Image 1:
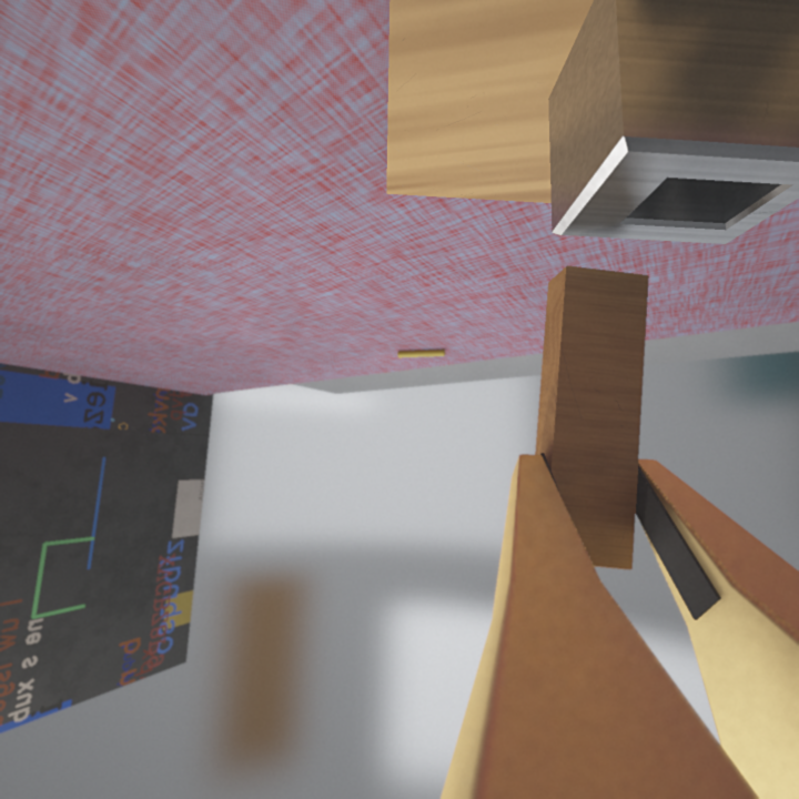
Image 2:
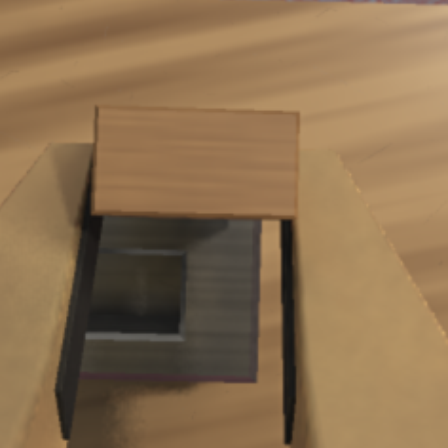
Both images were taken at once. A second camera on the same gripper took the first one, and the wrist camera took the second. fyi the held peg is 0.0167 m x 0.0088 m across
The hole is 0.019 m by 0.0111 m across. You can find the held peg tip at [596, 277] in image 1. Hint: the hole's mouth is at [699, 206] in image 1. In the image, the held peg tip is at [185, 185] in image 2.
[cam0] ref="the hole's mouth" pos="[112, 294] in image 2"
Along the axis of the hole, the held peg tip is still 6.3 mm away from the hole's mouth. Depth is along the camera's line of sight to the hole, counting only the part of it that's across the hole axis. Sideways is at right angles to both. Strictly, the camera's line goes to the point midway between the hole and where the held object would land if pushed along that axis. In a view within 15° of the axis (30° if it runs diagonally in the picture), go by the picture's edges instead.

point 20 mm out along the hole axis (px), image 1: [708, 316]
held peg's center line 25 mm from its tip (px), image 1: [588, 396]
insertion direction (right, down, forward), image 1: [0.03, -0.99, 0.15]
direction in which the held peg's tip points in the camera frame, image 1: [0.10, -0.99, 0.08]
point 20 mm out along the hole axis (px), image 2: [92, 317]
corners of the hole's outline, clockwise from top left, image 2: [46, 252], [181, 256], [179, 335], [43, 332]
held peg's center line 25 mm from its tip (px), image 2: [188, 178]
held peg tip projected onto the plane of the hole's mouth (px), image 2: [187, 184]
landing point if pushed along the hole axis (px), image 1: [594, 249]

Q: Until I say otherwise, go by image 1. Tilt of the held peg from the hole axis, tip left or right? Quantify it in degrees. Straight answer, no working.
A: 6 degrees right

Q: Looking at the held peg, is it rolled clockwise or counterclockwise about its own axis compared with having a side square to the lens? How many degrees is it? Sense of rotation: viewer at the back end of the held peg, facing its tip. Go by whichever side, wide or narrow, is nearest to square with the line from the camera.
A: 27 degrees clockwise

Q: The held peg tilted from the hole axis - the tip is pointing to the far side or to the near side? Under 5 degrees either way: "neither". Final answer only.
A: neither

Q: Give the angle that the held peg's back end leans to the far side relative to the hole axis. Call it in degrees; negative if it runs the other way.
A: +1

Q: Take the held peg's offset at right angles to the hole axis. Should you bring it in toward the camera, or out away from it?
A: In toward the camera

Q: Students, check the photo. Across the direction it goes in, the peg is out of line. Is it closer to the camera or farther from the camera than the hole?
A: Farther

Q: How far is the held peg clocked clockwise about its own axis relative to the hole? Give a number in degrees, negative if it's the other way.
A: 0

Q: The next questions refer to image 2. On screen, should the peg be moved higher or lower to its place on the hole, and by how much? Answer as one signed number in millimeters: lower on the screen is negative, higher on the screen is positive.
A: -15 mm
